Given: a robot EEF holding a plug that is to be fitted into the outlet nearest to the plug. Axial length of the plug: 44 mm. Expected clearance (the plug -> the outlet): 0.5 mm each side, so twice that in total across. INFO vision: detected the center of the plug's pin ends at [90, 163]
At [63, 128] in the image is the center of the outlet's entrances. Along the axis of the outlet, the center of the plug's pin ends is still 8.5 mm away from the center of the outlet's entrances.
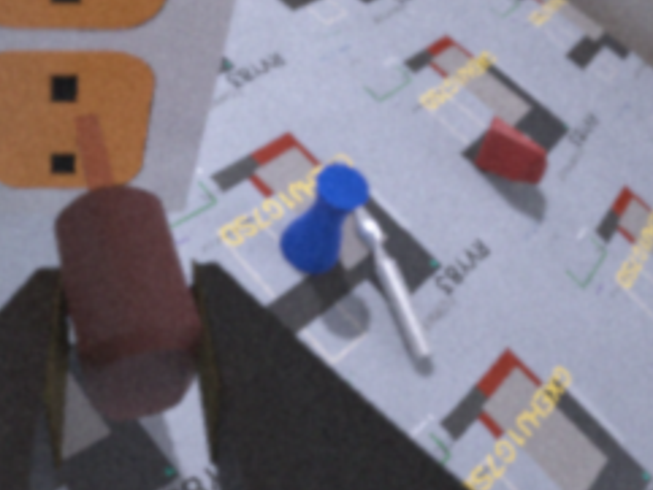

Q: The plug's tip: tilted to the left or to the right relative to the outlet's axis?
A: left

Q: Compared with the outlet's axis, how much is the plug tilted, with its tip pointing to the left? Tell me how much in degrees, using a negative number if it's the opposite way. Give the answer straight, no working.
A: +8

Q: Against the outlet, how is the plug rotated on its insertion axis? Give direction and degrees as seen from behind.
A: Anticlockwise 5°

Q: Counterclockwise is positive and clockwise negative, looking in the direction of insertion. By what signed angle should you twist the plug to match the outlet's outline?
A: -5°
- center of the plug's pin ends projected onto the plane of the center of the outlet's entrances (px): [88, 128]
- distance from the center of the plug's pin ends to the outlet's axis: 4.8 mm
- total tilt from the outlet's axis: 8°
